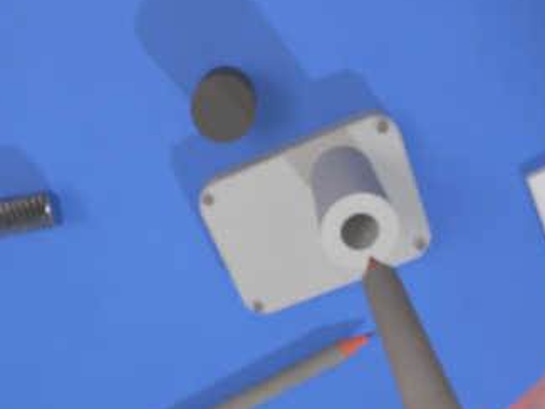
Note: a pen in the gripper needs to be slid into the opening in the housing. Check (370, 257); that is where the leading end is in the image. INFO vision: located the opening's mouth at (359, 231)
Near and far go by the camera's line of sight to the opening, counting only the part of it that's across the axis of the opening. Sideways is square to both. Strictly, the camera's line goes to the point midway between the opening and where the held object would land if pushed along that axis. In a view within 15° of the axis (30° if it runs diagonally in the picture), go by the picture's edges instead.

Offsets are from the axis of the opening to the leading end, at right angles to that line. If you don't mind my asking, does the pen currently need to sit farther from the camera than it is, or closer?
farther

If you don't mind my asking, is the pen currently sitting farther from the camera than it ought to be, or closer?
closer

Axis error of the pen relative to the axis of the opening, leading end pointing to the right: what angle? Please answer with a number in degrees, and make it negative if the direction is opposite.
-1

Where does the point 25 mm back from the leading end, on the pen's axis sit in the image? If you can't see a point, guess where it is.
(385, 293)

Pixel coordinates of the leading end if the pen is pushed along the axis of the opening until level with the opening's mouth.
(360, 226)
